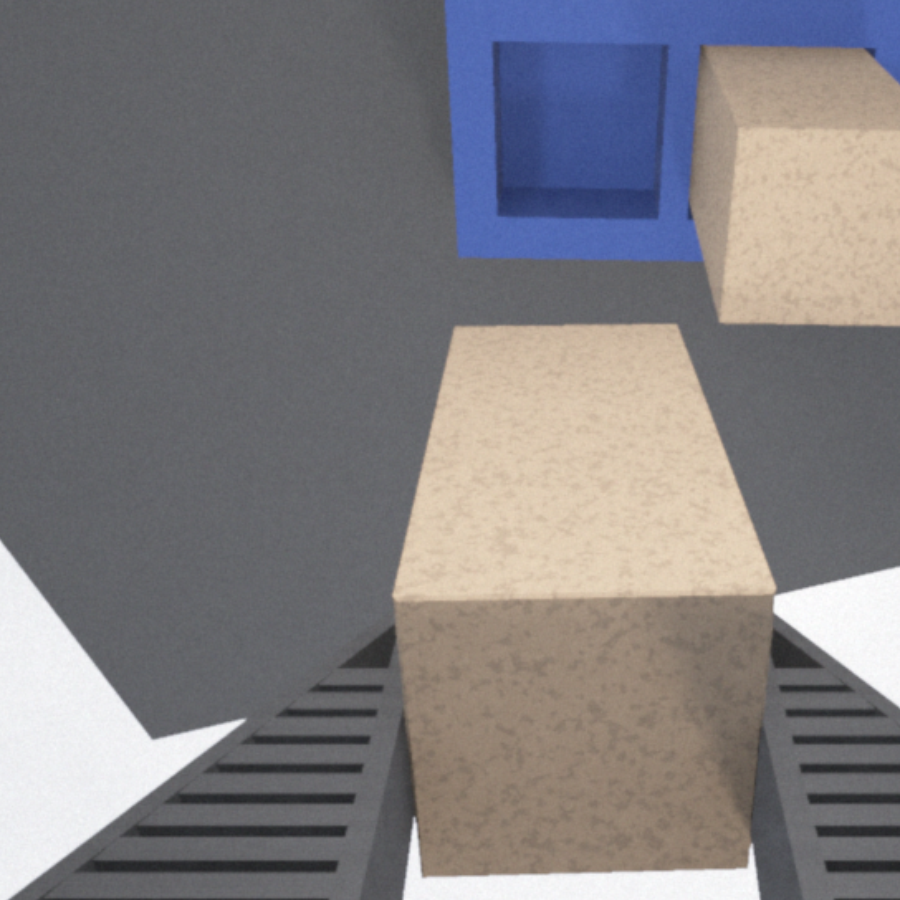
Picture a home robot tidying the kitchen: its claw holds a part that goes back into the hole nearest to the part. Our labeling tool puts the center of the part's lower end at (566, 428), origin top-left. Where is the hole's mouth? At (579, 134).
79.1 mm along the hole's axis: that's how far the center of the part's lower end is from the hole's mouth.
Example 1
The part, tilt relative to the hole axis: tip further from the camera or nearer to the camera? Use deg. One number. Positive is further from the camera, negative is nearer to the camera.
7
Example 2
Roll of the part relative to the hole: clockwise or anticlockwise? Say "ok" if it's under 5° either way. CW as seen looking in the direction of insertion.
ok
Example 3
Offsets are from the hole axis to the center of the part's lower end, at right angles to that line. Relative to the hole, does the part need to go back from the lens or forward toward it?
Forward toward the lens, 19 mm.
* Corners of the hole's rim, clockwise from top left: (492, 41), (669, 44), (658, 219), (497, 216)
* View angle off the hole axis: 15°
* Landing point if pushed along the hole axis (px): (571, 234)
